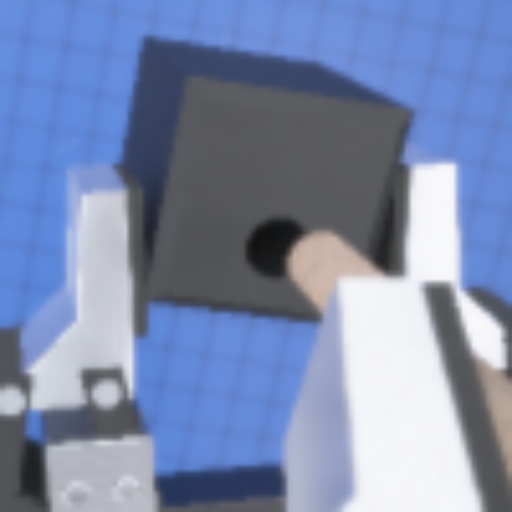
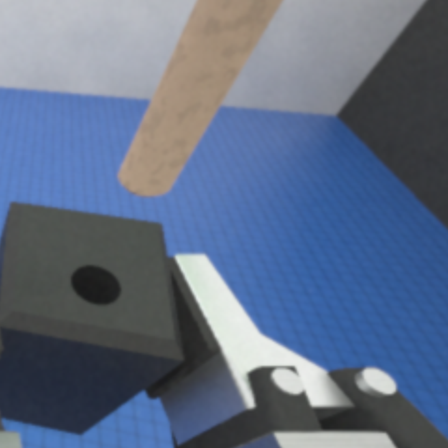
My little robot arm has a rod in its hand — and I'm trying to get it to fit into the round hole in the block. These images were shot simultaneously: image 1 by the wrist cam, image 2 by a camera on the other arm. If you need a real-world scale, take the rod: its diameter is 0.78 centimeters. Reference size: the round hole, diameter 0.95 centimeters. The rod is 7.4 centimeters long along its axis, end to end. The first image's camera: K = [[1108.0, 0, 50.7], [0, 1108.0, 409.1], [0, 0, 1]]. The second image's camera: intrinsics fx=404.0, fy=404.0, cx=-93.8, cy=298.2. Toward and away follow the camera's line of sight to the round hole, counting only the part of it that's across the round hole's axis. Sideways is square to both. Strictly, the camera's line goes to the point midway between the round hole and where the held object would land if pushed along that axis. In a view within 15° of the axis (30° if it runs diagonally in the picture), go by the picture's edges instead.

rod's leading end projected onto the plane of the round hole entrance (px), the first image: [279, 218]
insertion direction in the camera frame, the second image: [0.01, 0.54, 0.84]
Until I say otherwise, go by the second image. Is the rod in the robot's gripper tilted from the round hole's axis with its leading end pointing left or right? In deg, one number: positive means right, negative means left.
4
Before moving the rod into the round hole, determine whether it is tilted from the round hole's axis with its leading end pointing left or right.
right
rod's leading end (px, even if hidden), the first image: [317, 260]
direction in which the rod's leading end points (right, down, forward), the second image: [0.04, 0.59, 0.80]
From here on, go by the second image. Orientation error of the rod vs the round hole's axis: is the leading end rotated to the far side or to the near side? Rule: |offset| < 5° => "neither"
neither
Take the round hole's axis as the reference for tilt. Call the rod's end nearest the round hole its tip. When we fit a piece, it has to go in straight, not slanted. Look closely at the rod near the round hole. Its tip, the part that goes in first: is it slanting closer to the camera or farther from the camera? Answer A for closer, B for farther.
A
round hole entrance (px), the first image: [277, 247]
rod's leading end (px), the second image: [141, 185]
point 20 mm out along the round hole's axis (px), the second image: [145, 210]
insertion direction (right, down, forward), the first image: [-0.05, -0.42, 0.91]
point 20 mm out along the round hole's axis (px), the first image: [311, 290]
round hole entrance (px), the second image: [95, 284]
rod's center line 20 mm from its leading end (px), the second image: [214, 46]
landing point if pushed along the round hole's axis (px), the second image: [91, 266]
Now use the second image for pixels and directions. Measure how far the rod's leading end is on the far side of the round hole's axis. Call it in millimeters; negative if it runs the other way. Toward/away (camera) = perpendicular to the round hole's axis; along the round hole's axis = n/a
3.7
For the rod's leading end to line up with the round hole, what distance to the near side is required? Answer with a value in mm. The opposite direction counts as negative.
3.7
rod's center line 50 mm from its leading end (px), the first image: [451, 391]
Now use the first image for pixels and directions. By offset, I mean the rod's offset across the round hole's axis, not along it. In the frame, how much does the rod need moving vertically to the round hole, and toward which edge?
4.5 mm, toward the bottom edge
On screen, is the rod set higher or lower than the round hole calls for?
higher
